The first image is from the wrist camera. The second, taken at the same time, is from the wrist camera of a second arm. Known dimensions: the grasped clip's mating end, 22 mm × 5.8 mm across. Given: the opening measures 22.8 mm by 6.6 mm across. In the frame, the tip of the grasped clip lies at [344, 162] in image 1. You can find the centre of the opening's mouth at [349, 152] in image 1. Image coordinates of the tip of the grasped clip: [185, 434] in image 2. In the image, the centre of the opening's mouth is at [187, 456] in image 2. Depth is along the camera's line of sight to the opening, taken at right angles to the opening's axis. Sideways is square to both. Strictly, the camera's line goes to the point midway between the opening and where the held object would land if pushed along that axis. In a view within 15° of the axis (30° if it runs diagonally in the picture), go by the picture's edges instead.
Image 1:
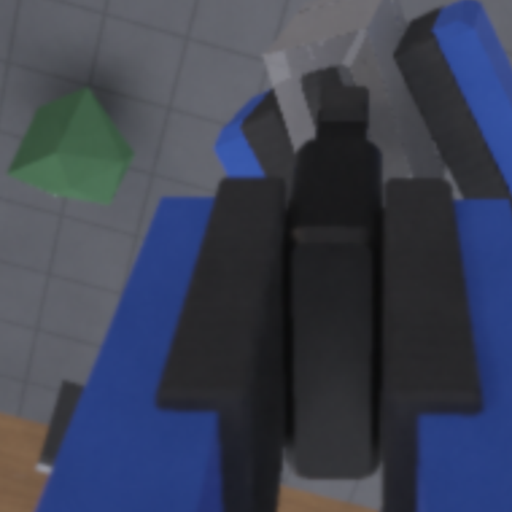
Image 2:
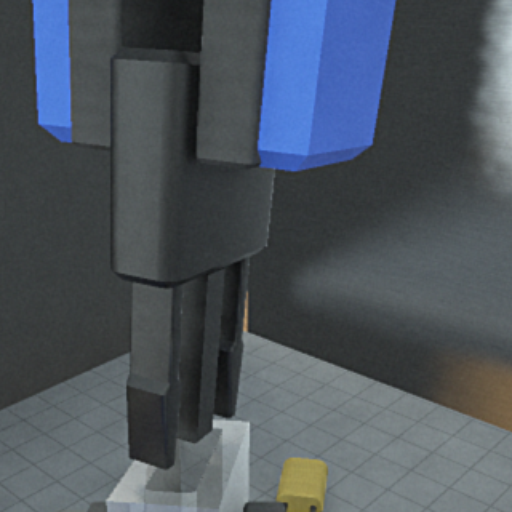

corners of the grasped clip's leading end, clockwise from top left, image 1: [321, 86], [369, 86], [367, 234], [322, 233]
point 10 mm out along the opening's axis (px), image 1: [338, 181]
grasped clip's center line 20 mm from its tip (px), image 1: [340, 235]
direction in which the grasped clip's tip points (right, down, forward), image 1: [0.02, -0.35, 0.94]
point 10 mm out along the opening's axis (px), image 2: [185, 386]
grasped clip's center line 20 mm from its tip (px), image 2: [194, 289]
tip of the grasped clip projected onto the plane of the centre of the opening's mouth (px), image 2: [186, 456]
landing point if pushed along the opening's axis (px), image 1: [348, 153]

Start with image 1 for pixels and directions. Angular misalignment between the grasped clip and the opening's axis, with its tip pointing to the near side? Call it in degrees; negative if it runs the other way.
1

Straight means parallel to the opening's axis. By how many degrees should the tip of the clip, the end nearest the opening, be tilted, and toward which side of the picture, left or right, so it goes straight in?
7° to the right

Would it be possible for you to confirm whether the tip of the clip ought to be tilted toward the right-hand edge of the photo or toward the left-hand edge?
It ought to be tilted toward the right-hand edge.

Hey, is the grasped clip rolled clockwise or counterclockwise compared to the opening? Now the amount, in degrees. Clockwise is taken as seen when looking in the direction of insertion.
17° clockwise

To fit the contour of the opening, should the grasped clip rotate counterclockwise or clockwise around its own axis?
counterclockwise

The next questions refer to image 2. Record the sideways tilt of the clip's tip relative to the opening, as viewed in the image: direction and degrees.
Left, 4°
